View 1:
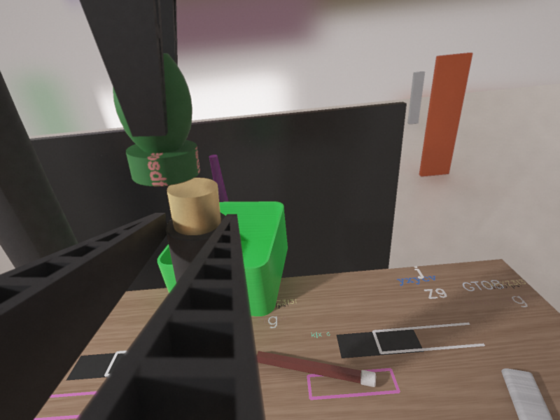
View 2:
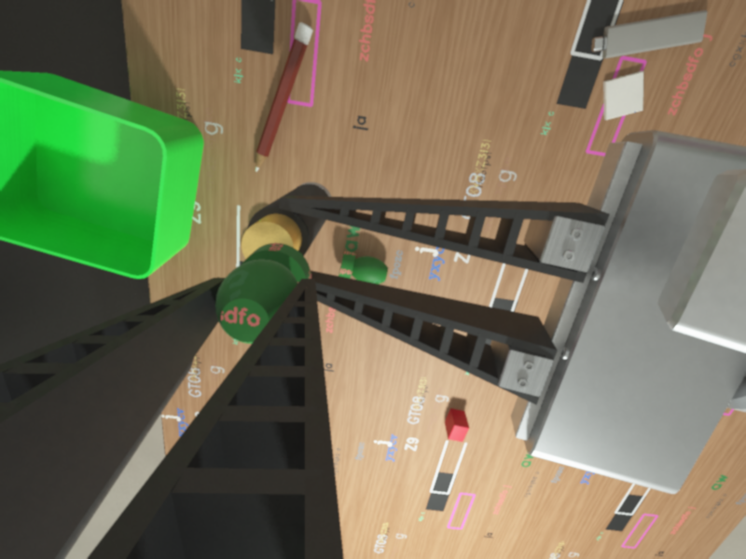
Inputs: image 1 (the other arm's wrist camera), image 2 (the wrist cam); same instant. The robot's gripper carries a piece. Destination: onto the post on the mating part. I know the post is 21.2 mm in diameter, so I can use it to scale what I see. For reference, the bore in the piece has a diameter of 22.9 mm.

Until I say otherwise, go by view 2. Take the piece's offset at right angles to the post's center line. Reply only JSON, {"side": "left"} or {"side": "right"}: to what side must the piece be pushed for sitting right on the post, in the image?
{"side": "left"}
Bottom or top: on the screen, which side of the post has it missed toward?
bottom
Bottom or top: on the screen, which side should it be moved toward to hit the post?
top
